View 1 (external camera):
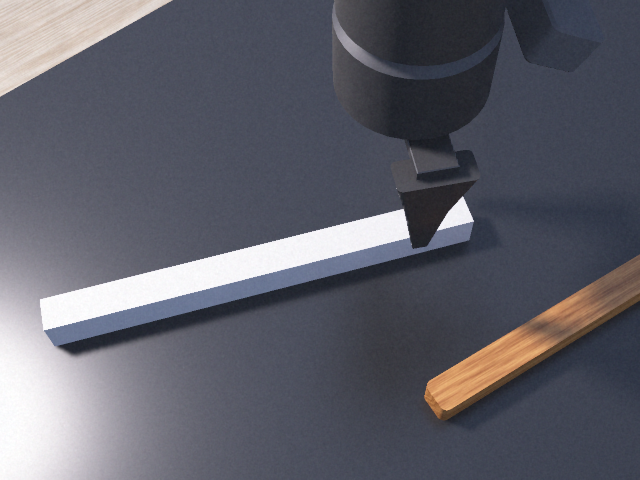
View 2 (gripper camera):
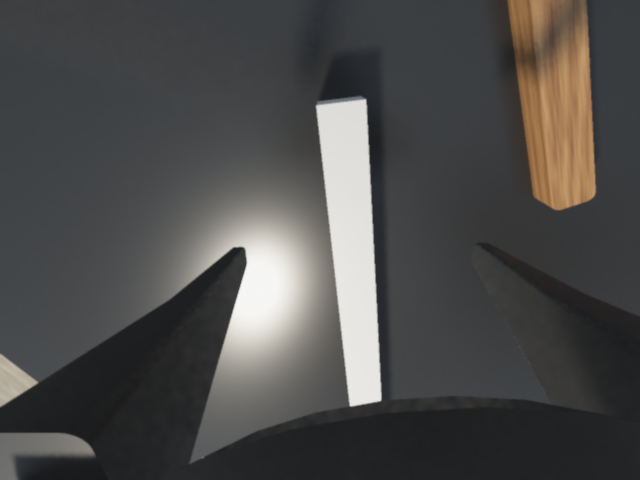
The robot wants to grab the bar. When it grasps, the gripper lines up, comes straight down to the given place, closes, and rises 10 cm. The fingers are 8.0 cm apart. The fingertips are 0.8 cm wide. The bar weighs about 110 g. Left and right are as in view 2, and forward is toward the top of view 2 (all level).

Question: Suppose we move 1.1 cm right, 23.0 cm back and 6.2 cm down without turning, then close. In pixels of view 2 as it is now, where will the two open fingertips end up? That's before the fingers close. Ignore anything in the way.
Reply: (302, 460) and (399, 460)

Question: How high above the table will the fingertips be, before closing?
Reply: 0.7 cm

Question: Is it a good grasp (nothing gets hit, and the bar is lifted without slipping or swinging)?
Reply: No.

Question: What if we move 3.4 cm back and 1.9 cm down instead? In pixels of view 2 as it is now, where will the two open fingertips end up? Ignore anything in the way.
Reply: (262, 300) and (441, 298)

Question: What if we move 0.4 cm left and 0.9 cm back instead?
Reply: (238, 276) and (456, 273)
